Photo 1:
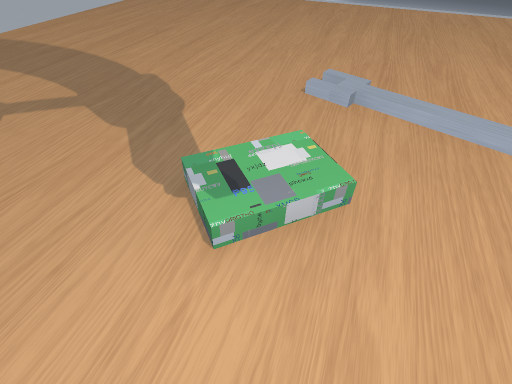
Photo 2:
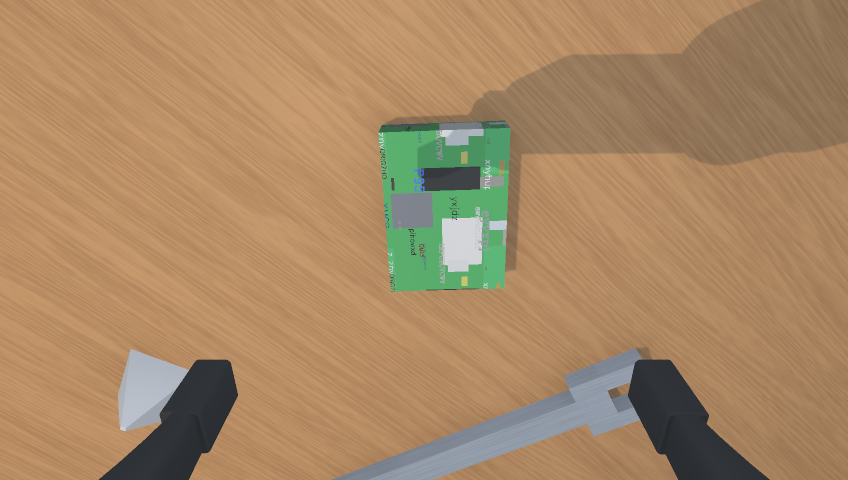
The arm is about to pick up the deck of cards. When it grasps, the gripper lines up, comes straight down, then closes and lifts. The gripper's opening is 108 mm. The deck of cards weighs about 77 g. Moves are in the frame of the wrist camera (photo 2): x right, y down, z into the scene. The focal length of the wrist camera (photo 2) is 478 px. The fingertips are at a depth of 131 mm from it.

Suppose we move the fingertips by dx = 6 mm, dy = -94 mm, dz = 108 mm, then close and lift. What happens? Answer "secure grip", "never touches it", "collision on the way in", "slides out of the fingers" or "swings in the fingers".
secure grip

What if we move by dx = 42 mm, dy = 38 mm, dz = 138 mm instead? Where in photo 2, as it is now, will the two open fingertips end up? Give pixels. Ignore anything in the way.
(406, 374) and (599, 374)

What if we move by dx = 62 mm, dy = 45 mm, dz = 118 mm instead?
(444, 399) and (652, 400)
